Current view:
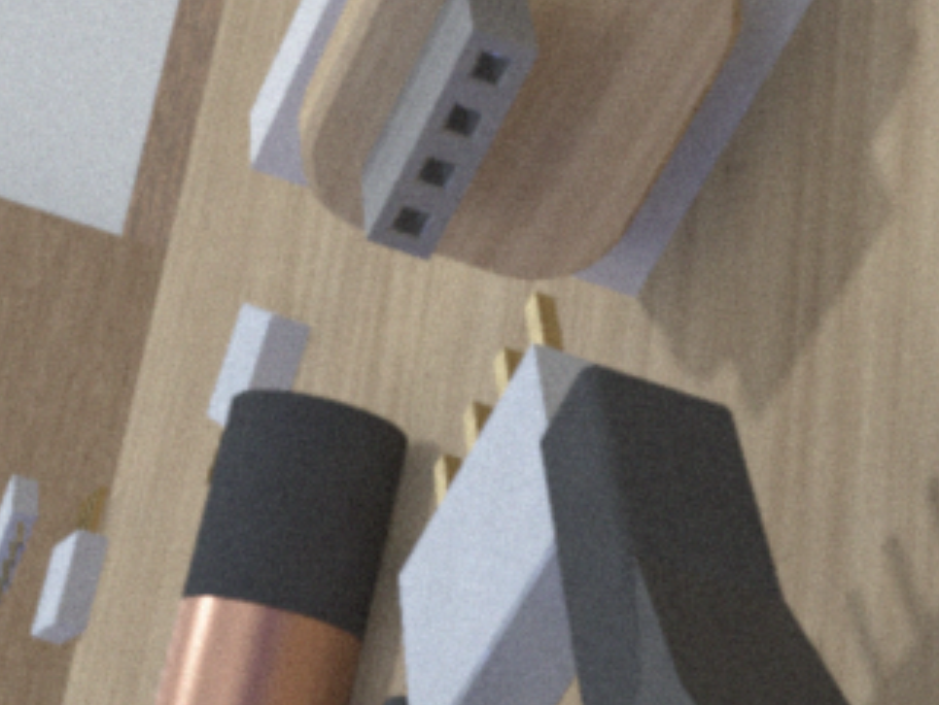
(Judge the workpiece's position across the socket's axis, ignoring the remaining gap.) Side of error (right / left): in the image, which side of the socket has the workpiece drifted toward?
Right
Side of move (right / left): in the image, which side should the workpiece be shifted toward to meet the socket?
Left
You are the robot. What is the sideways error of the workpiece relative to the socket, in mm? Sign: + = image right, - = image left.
+0.8 mm
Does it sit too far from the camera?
Yes.
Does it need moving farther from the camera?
No.
